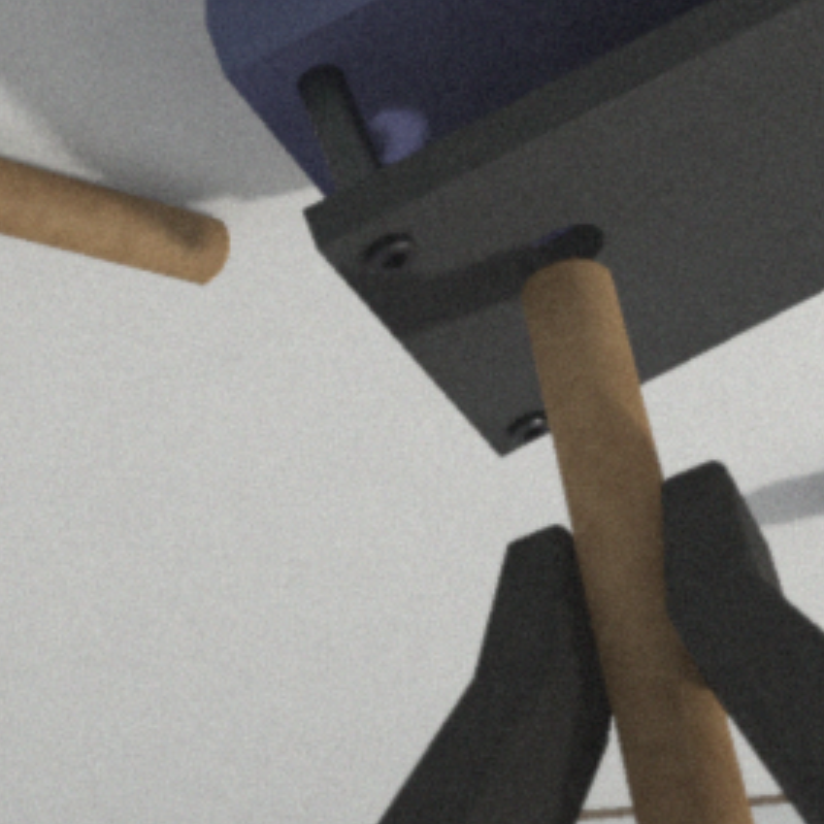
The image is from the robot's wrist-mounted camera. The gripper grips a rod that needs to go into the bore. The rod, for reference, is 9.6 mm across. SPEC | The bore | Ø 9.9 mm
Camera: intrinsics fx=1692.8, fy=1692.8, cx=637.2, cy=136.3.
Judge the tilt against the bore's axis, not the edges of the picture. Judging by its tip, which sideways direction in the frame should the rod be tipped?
Left

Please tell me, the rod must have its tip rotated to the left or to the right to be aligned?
To the left.

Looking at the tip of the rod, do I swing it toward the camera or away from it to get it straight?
Toward

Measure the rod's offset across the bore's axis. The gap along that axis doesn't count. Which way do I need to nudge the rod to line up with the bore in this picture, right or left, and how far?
Right, 0.9 mm

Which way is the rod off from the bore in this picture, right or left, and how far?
Left, 0.9 mm
